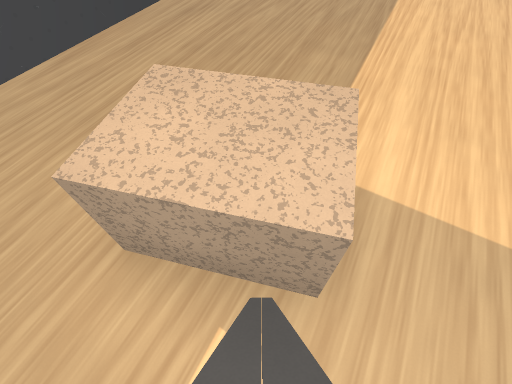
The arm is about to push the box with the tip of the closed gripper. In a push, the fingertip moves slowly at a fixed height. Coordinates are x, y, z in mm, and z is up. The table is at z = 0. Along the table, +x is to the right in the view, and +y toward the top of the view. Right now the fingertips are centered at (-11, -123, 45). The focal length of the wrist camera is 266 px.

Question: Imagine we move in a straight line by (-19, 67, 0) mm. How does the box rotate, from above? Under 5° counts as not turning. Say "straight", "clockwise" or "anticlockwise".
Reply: straight
